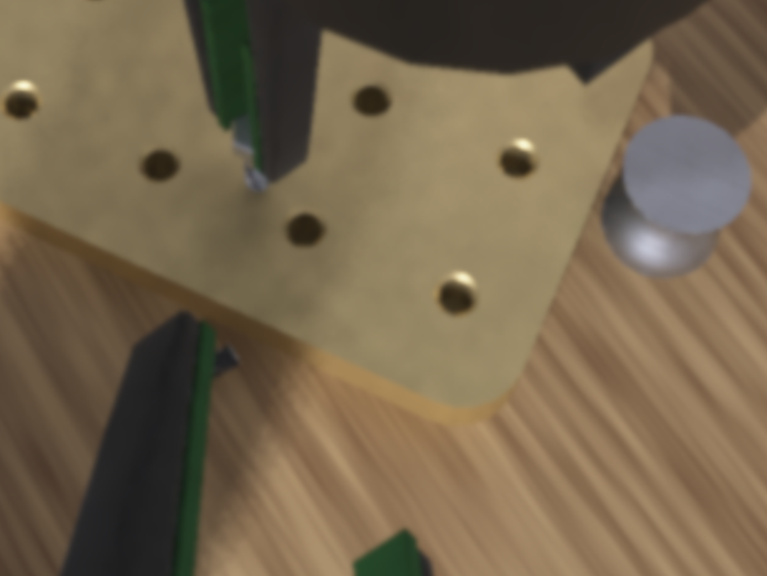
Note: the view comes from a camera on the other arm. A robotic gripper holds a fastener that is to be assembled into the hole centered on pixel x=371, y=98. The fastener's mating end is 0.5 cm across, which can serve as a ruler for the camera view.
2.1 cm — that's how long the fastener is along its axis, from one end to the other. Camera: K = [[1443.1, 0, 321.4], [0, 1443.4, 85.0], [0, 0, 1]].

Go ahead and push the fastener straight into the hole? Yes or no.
No. Shift the fastener 21 mm to the right and 18 mm away from the viewer. Then guide it straight in.
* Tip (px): (258, 179)
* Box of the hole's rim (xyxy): [354, 83, 388, 113]
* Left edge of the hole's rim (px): (354, 98)
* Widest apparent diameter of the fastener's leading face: 26 px
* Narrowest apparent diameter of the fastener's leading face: 24 px
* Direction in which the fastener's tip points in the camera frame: [0.00, 0.46, 0.89]
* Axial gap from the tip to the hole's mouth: 2 mm
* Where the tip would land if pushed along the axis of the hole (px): (259, 183)
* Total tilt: 0.0 degrees
